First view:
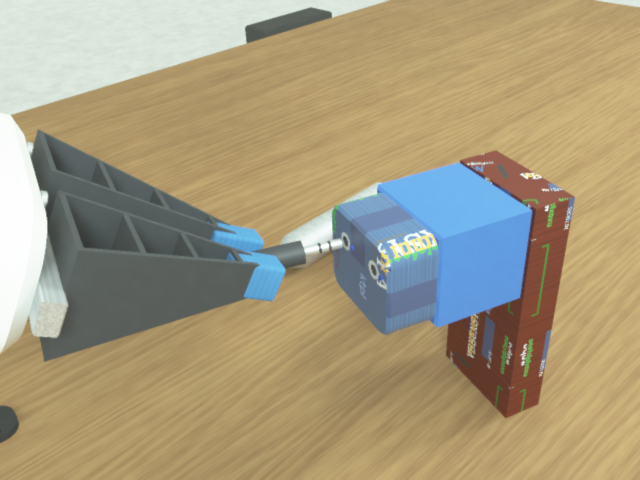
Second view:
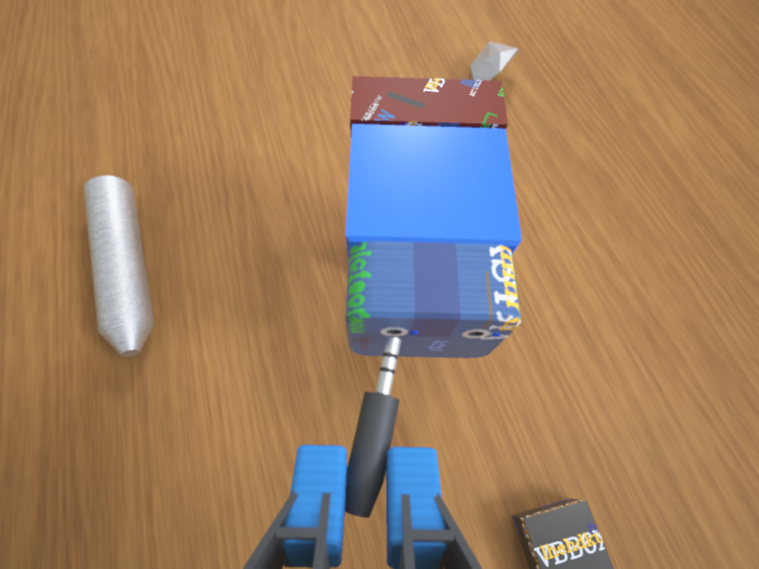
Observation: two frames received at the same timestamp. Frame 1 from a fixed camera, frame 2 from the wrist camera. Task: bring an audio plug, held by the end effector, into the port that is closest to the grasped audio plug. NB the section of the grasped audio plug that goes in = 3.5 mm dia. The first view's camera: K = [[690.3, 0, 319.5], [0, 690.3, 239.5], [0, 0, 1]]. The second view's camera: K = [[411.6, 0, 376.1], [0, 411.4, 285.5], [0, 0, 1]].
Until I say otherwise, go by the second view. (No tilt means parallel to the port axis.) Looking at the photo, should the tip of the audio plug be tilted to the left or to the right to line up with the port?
To the left.

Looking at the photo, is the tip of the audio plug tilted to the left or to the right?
To the right.

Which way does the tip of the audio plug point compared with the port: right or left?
Right

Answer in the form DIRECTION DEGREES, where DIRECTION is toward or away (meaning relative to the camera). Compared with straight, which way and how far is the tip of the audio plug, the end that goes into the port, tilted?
toward 3

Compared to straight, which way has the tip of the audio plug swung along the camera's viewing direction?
Toward the camera

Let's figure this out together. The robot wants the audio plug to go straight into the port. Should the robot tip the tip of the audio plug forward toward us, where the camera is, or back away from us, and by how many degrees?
Back away from us, 3 degrees.
